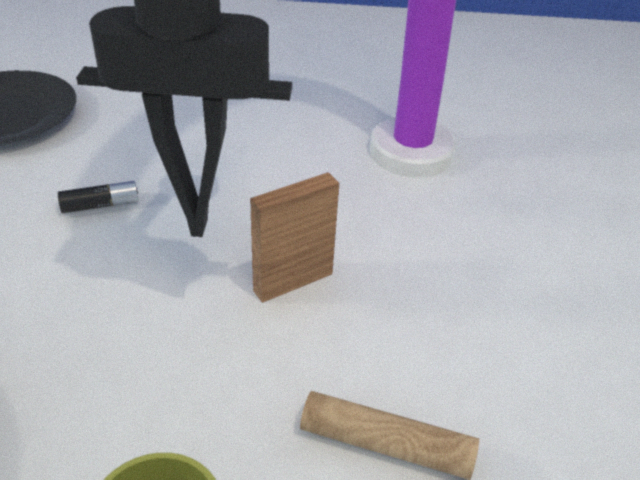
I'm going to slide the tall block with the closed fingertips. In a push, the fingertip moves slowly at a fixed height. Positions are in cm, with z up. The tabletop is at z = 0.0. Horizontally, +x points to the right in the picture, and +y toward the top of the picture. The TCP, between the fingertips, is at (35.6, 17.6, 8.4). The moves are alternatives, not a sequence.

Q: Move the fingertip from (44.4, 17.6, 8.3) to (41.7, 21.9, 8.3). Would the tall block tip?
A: Yes.

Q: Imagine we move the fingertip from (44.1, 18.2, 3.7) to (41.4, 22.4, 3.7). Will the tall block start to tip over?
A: Yes

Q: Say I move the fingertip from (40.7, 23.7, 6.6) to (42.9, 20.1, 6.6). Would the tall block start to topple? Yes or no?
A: Yes

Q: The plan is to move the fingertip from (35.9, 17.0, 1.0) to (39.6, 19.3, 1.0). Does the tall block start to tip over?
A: No

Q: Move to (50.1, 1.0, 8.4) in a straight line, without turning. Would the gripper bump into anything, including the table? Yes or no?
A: No

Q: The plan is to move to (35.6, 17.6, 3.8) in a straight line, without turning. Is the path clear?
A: Yes

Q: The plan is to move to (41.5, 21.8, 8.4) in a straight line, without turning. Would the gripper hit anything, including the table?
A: Yes

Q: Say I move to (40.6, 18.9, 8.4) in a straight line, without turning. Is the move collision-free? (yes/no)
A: no
